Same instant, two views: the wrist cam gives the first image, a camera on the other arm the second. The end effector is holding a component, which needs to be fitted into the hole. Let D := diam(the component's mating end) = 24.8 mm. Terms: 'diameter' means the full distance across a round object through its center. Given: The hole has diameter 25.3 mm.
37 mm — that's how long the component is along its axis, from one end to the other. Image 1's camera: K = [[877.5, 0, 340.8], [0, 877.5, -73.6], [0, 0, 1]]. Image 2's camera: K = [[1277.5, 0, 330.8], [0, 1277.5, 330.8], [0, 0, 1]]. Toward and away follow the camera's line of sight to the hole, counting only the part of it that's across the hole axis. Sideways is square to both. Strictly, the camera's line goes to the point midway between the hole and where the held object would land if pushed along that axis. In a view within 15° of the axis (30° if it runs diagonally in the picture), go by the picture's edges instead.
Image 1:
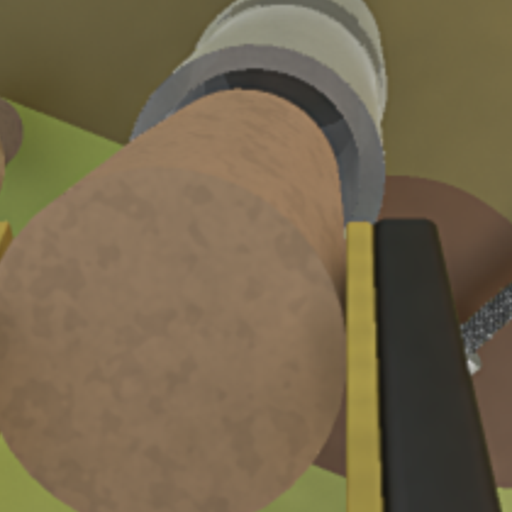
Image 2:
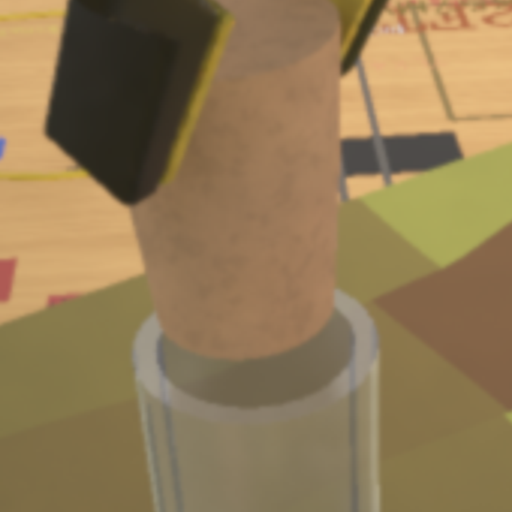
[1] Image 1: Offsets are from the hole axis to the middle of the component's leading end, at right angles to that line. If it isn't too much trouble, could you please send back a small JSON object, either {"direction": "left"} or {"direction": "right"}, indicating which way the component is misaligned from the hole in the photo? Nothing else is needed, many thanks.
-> {"direction": "left"}

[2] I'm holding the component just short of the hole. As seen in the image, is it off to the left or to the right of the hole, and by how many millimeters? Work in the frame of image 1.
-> To the left, 1 mm
